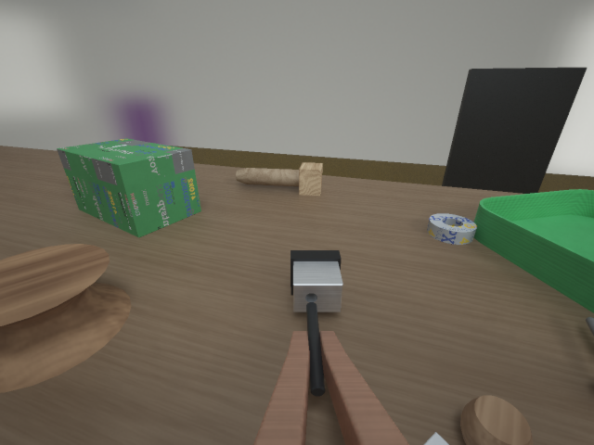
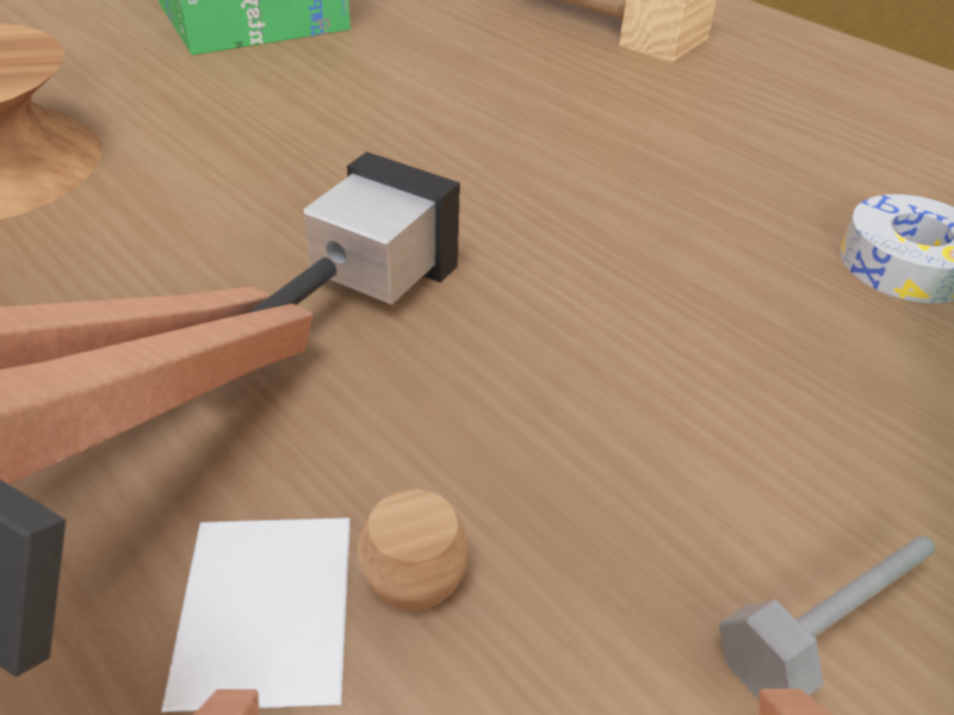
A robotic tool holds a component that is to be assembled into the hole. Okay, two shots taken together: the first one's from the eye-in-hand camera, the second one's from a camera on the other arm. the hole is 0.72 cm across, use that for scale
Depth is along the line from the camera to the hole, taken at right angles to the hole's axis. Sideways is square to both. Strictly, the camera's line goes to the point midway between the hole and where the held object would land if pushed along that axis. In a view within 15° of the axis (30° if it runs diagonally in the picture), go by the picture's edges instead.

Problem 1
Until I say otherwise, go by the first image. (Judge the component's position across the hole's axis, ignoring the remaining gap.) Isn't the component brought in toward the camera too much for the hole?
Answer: No

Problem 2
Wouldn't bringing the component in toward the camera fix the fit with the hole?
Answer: Yes

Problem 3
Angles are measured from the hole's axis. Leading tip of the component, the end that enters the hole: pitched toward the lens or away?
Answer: Away

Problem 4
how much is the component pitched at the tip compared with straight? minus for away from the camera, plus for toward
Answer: -3°

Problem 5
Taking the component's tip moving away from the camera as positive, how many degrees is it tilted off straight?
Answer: 3°
